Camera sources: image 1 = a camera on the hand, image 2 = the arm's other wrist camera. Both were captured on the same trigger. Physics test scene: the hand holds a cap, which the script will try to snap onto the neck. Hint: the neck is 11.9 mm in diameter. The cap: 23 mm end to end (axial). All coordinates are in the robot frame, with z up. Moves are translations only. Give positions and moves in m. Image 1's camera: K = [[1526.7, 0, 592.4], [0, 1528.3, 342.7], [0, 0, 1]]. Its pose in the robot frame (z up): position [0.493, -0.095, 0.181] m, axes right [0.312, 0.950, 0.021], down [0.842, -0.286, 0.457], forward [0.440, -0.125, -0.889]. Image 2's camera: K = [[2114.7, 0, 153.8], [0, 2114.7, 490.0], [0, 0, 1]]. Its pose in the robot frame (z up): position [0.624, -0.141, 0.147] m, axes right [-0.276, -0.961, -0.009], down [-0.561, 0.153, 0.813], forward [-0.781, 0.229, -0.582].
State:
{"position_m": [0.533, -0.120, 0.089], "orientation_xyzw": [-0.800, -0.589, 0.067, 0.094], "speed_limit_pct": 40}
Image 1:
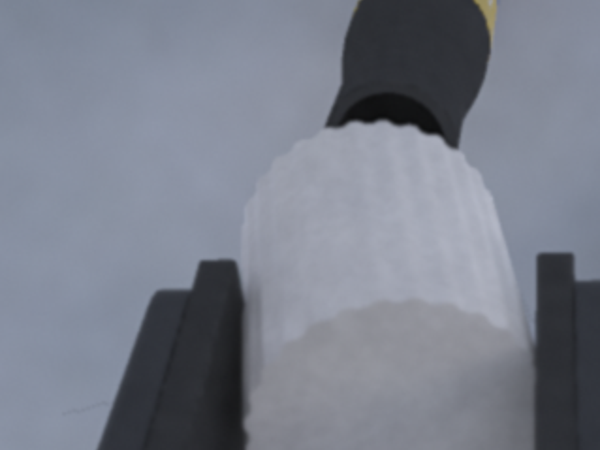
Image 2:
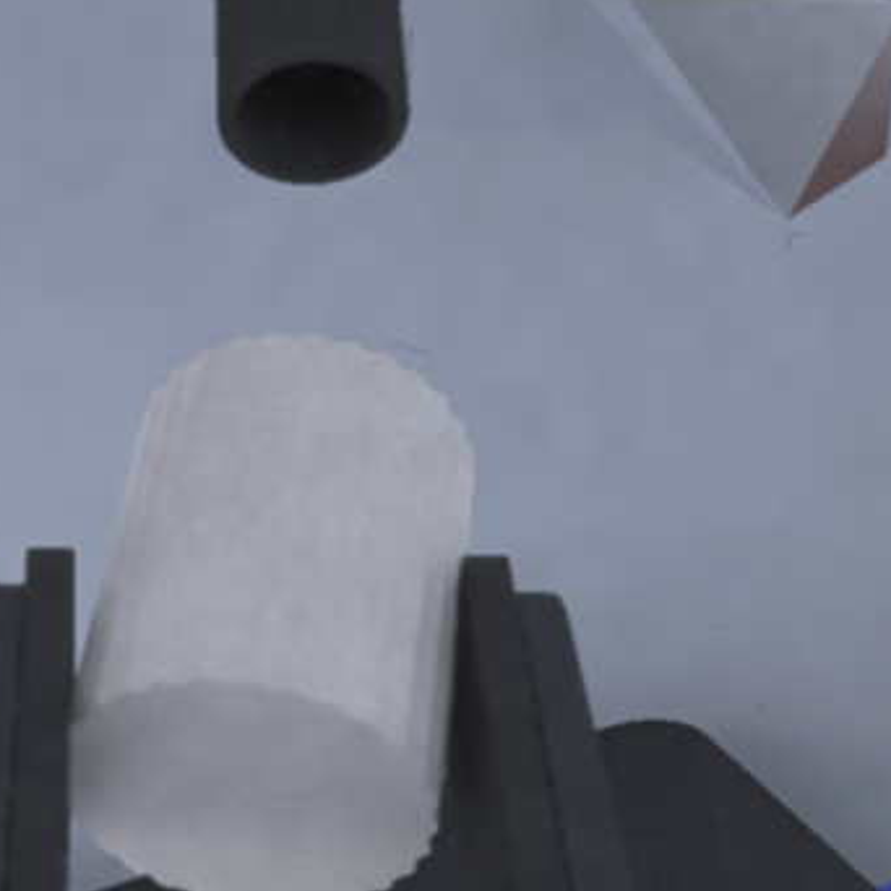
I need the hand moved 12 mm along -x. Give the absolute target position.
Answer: [0.521, -0.120, 0.089]
